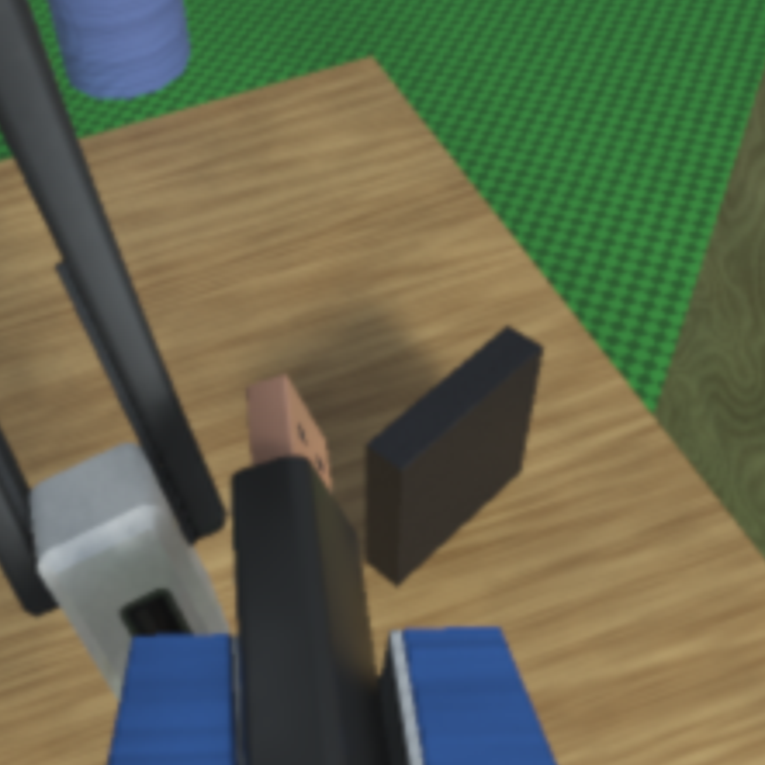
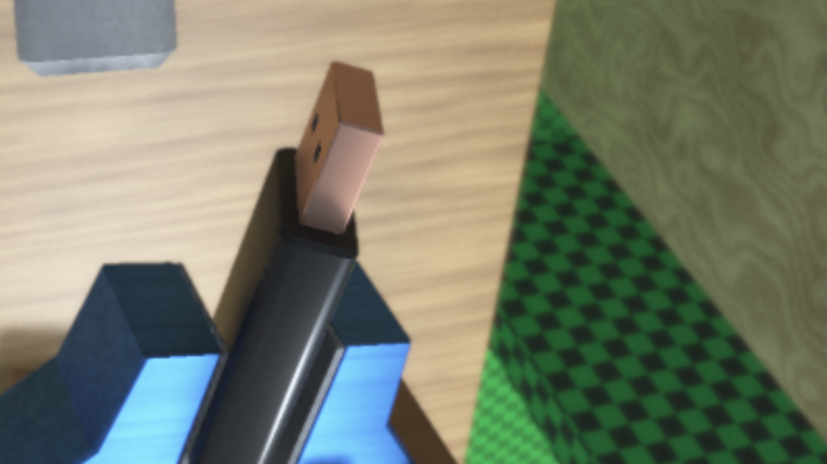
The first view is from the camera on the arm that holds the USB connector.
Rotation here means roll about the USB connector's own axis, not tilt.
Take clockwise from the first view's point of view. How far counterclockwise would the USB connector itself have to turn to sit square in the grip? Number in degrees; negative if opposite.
-23

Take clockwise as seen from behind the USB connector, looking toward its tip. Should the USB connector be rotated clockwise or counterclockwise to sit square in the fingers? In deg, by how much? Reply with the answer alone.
23° clockwise

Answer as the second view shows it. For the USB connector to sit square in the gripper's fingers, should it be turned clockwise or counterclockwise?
Counterclockwise
